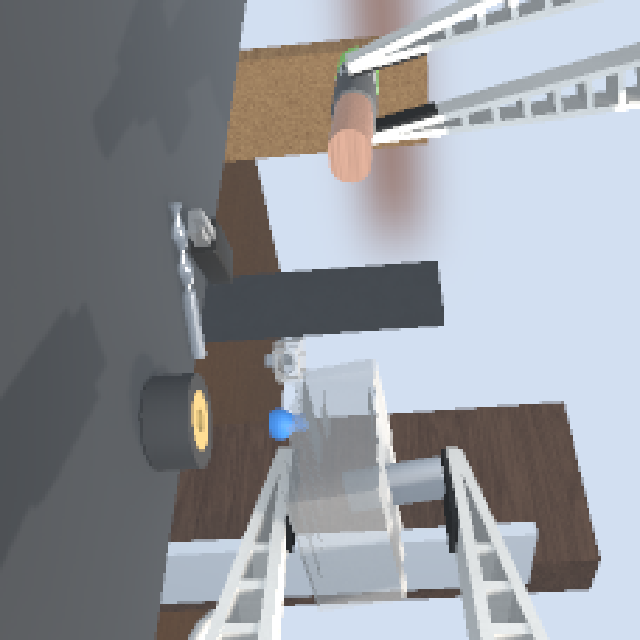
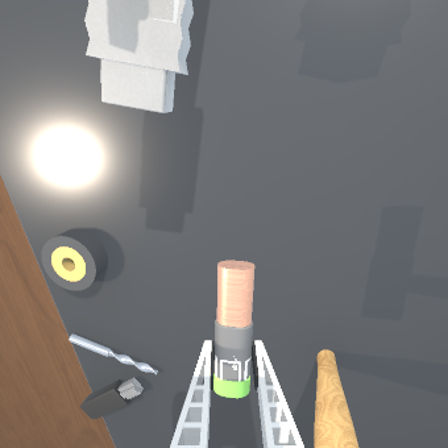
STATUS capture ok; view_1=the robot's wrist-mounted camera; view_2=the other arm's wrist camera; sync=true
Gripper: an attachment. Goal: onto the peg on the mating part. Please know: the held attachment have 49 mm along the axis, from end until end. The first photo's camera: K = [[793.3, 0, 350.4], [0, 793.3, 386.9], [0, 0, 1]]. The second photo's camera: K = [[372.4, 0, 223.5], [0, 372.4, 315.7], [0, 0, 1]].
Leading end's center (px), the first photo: (348, 401)
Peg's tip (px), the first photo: (349, 156)
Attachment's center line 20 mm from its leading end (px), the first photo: (347, 454)
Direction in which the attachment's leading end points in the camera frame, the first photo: [0.00, -0.53, 0.85]
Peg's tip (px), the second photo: (236, 264)
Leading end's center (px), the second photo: (138, 107)
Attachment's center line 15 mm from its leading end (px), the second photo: (140, 52)
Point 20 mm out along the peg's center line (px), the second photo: (238, 211)
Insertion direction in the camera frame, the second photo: [-0.02, 0.89, 0.45]
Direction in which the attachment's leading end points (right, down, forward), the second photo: [-0.15, 0.85, 0.51]
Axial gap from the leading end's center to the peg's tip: 51.9 mm
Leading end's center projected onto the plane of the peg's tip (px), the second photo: (149, 257)
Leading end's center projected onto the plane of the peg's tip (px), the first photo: (357, 276)
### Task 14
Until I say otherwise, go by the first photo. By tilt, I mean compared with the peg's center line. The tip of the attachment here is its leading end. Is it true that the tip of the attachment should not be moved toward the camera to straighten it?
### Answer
No
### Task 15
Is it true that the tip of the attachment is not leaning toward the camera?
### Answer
Yes
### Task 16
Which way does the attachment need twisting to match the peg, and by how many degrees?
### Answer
Clockwise, 8°
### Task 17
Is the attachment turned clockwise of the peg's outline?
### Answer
No.
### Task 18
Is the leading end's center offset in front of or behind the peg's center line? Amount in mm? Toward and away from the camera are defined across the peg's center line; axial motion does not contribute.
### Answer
34.6 mm behind
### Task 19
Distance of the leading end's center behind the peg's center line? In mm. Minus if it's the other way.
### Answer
34.6
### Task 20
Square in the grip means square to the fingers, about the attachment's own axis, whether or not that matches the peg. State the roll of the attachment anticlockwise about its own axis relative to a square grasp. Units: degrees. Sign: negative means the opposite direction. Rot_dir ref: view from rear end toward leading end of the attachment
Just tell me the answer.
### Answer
12
